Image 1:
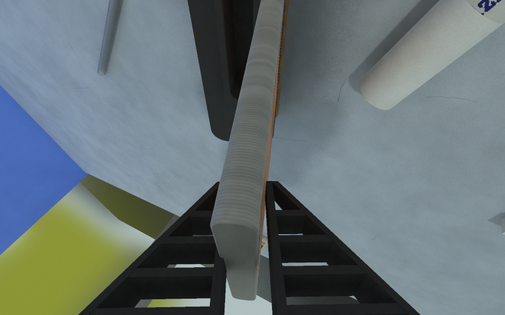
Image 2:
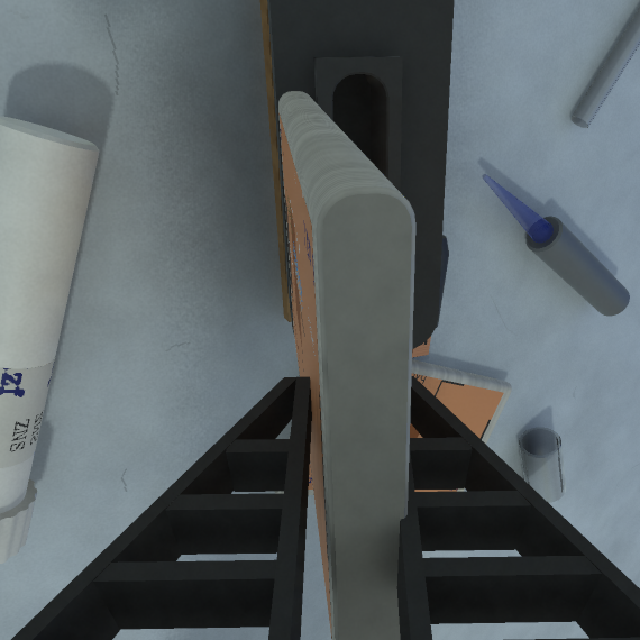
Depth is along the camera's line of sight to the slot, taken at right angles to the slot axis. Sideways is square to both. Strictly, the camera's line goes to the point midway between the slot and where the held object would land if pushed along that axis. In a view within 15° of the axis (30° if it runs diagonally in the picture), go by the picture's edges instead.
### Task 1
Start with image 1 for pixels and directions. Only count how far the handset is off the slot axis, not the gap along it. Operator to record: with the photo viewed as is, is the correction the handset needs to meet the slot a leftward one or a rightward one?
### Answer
Leftward
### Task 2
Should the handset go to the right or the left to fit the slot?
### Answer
It should go to the left.
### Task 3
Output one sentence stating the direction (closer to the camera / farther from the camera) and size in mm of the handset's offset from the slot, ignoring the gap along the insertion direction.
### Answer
The handset is 3 mm closer to the camera.
